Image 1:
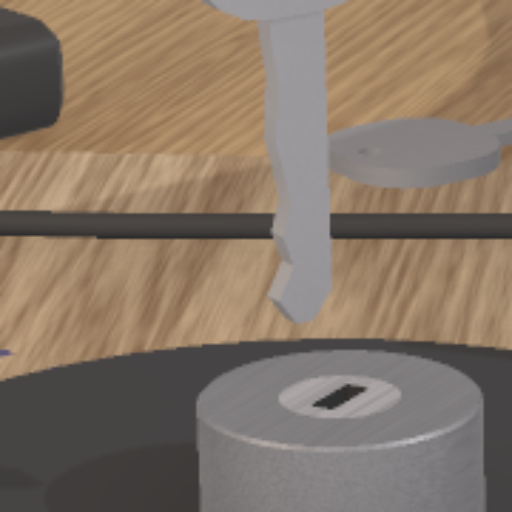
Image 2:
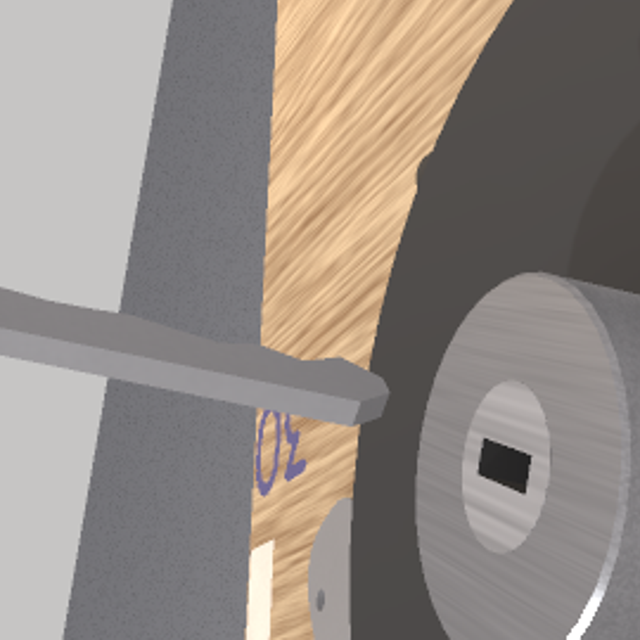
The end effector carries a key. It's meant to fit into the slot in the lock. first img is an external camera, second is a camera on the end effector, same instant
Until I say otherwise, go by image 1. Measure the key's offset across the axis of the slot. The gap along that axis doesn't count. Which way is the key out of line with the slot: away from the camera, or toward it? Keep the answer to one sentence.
It is out of line toward the camera.
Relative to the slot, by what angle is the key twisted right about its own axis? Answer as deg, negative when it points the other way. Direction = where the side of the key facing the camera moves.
-25
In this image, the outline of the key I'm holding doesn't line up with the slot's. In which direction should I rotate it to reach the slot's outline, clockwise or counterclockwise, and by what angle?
Counterclockwise, 25°.
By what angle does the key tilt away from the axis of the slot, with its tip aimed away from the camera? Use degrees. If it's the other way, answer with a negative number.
1
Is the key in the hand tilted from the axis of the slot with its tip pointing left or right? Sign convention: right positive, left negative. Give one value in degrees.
0
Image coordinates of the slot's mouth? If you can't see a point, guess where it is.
(340, 397)
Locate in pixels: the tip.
(299, 319)
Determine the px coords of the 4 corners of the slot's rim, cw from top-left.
(309, 405), (346, 383), (370, 388), (333, 410)
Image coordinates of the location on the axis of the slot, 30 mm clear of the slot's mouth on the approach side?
(331, 125)
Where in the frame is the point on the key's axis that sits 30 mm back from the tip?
(290, 44)
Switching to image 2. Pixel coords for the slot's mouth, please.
(503, 465)
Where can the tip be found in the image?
(381, 397)
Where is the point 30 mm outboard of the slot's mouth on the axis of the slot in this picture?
(126, 383)
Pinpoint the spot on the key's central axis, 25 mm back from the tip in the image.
(72, 333)
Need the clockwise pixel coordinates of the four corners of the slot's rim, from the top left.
(483, 437), (532, 455), (526, 495), (477, 474)
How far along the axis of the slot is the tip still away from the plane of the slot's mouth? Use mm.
9.2 mm
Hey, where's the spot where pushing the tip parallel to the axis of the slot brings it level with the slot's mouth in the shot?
(491, 421)
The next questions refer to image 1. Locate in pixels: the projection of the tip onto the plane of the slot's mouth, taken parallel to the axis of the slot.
(302, 401)
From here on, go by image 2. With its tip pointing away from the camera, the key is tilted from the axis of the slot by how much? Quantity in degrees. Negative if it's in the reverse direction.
-1
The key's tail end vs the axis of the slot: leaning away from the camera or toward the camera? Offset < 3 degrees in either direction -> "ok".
ok
